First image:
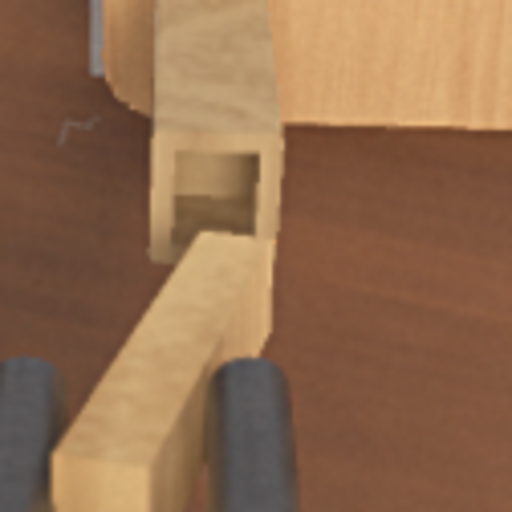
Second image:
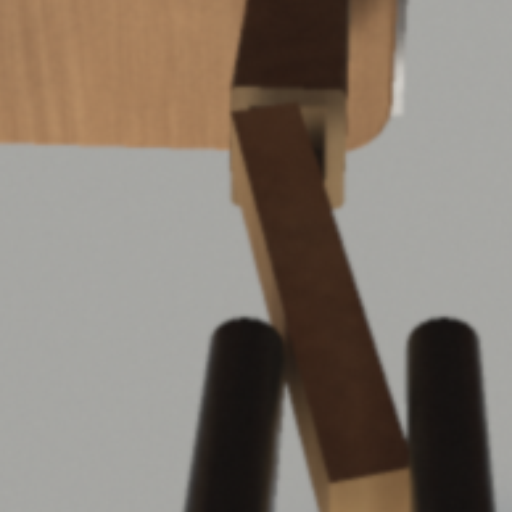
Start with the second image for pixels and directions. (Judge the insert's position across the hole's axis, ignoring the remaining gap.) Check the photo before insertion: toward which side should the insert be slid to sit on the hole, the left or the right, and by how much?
The right, 2 mm
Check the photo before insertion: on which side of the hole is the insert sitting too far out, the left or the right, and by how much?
The left, 2 mm
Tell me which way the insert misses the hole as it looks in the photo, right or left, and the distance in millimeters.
Left, 2 millimeters
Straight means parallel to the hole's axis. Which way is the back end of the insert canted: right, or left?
It's canted right.
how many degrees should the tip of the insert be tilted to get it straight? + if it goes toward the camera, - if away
-10°
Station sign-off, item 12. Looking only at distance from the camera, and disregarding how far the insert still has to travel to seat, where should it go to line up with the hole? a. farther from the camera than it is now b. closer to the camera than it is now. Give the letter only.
a
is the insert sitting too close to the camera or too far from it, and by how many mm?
too close to the camera, 4 mm
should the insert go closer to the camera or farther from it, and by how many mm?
farther from the camera, 4 mm
